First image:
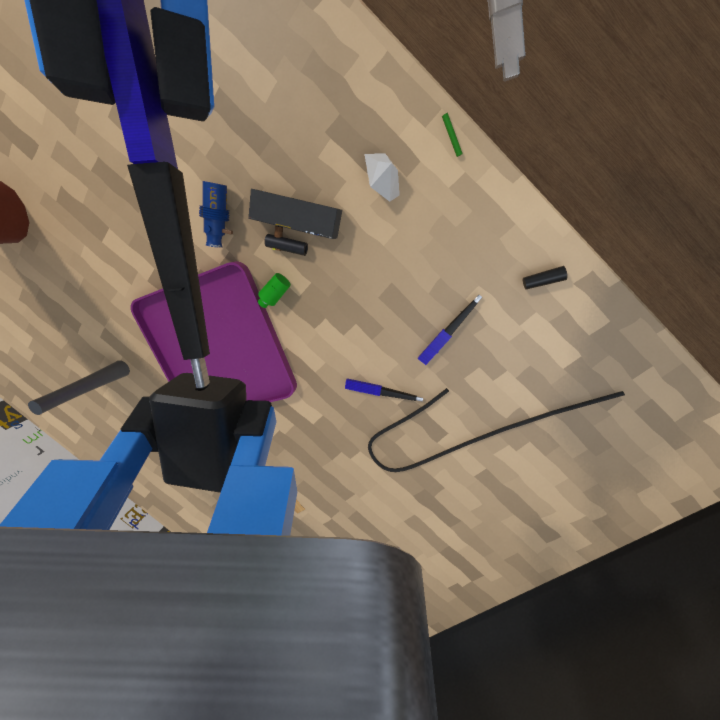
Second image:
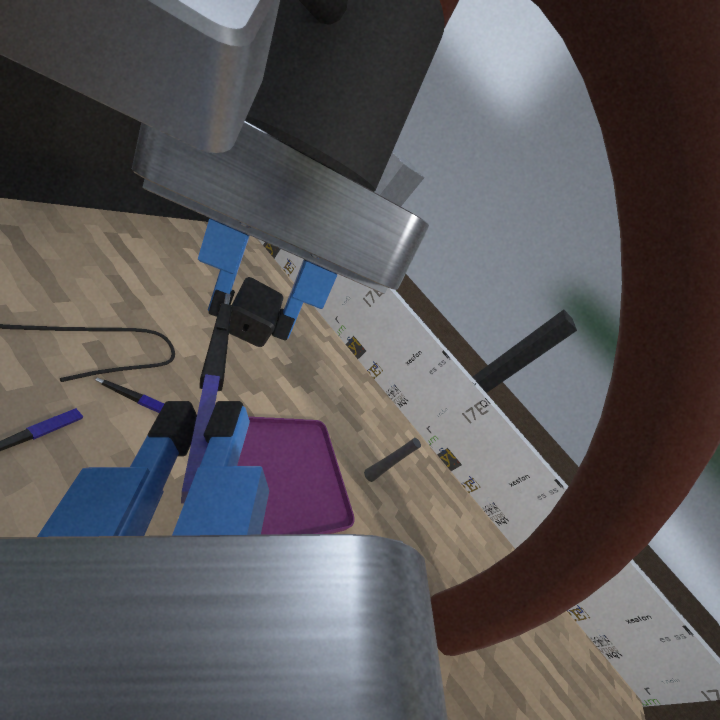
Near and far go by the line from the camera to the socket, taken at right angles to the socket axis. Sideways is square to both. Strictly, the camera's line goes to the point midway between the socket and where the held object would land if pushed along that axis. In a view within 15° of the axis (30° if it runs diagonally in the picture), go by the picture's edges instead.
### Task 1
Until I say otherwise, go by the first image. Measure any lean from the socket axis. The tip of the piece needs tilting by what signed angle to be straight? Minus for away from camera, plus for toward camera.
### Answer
-12°

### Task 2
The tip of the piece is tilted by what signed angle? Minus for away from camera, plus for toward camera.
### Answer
+12°

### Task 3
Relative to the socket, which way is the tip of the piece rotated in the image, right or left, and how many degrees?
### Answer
Right, 6 degrees

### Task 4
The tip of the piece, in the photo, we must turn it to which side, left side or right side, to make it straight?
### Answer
left

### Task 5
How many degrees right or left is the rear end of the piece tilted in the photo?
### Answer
6° left.

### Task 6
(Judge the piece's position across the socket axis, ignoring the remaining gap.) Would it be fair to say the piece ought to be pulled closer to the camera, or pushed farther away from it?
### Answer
pushed
